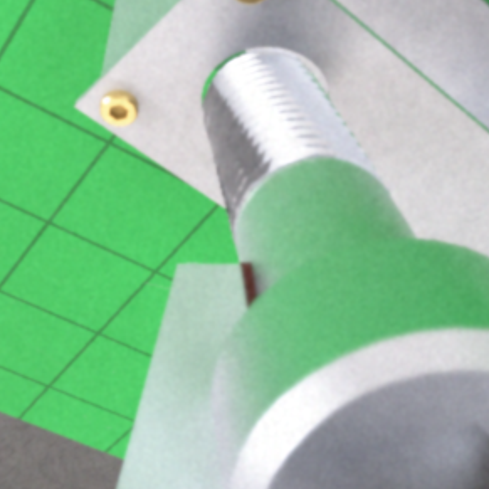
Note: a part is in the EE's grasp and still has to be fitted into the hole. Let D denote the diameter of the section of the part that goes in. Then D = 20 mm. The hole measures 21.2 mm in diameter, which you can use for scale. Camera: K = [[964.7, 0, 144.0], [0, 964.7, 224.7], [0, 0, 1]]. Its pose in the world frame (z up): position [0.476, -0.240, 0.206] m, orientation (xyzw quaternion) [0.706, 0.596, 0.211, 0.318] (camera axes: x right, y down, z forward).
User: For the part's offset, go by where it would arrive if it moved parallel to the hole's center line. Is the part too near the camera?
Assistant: Yes

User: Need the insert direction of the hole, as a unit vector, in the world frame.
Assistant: [0.00, 0.00, -1.00]

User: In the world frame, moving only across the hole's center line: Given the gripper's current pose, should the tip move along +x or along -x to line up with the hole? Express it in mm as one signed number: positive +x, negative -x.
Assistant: +1.4

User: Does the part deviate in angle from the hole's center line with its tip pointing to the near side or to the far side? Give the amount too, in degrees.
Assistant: Far side, 18°

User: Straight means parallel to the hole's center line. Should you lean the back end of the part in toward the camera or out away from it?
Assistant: away

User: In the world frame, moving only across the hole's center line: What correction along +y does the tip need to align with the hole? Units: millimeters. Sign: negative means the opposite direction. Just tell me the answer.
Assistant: +0.3

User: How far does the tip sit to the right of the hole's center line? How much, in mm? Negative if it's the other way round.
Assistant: -0.5

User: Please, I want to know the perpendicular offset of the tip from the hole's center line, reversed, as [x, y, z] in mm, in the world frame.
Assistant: [1.4, 0.3, 0.0]
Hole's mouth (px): (264, 100)
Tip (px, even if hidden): (262, 106)
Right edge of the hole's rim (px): (329, 99)
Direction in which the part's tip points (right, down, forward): [-0.03, -0.43, 0.90]
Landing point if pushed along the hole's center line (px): (262, 94)
